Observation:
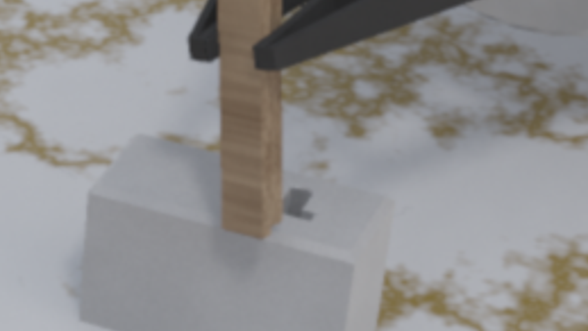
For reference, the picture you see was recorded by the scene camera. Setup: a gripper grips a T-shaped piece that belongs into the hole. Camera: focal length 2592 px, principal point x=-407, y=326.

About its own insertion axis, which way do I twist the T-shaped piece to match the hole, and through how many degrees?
Counterclockwise, through 19 degrees.
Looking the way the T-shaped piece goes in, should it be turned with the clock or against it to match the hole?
Against it
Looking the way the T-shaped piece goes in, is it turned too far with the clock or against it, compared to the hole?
With it
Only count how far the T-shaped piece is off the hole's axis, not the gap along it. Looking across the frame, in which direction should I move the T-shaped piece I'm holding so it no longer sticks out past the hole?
To the right.
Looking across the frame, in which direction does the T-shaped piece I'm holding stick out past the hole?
To the left.
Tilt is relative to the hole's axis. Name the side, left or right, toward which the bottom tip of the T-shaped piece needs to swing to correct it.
left
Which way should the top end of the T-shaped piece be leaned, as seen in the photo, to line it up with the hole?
Right
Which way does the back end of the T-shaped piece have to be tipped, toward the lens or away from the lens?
Toward the lens
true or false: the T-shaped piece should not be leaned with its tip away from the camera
false
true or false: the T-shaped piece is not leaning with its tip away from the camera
true
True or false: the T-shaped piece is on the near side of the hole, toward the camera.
True
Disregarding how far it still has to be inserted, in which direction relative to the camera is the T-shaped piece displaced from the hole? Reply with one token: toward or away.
toward
